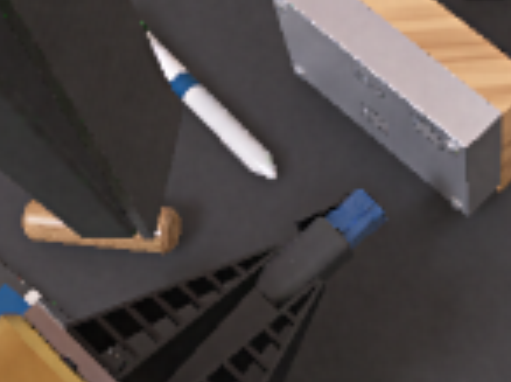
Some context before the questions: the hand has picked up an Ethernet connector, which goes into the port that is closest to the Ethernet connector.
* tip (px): (373, 203)
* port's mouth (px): (427, 132)
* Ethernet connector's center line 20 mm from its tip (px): (326, 245)
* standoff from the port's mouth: 29.7 mm
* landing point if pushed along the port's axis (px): (437, 143)

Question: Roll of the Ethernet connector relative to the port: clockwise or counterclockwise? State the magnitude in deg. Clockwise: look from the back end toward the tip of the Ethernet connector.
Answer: Can't tell exactly from this view: probably between 29 degrees clockwise and 17 degrees counterclockwise. A closer look or another angle would help.

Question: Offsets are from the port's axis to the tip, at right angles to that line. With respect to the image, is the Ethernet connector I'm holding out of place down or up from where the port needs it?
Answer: down

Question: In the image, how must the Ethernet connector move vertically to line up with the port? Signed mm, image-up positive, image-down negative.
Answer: +5.0 mm
